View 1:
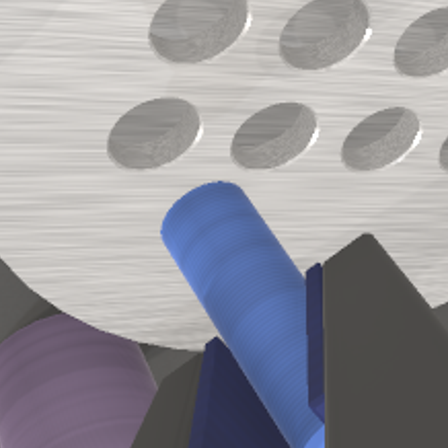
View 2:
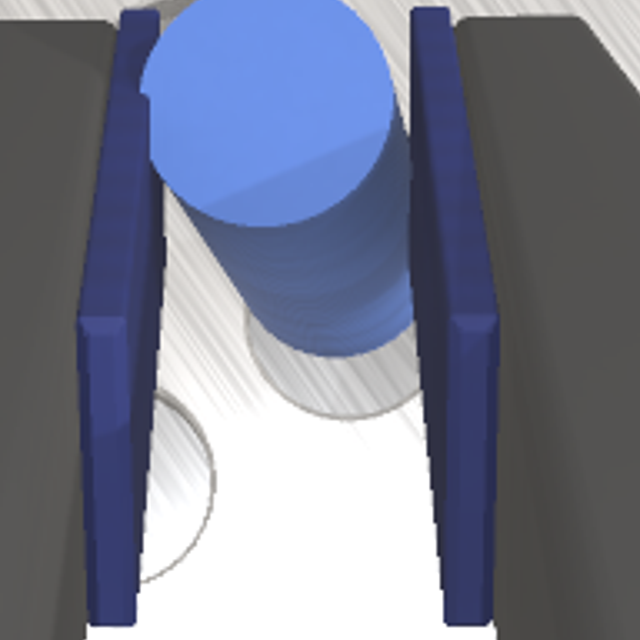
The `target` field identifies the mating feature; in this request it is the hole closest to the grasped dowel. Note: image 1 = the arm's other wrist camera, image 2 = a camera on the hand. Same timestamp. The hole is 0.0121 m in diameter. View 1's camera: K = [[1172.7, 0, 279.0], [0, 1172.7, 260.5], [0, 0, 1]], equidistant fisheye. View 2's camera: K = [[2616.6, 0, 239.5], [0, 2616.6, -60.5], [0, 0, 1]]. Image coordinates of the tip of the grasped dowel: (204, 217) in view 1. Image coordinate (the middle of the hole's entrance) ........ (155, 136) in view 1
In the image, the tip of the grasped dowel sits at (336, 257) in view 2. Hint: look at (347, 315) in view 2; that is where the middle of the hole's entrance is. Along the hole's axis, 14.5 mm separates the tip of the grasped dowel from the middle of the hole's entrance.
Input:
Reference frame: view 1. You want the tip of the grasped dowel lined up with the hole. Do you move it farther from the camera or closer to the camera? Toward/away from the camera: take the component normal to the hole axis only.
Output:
Closer

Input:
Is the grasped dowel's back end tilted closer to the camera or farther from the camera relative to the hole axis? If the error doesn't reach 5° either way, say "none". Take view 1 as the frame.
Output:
none

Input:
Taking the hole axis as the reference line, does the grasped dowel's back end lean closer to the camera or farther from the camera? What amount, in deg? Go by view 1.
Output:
0°

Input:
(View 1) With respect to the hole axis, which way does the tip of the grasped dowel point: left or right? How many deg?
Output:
6° left
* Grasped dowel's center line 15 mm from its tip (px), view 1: (263, 307)
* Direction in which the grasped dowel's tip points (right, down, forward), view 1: [-0.47, -0.68, 0.56]
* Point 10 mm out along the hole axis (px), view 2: (350, 288)
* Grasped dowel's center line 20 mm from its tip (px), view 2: (298, 174)
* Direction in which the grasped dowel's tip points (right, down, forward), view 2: [0.13, 0.32, 0.94]
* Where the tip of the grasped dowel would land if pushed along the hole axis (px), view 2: (332, 299)
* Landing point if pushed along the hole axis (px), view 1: (165, 135)

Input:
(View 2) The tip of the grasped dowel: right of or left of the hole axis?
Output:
Left
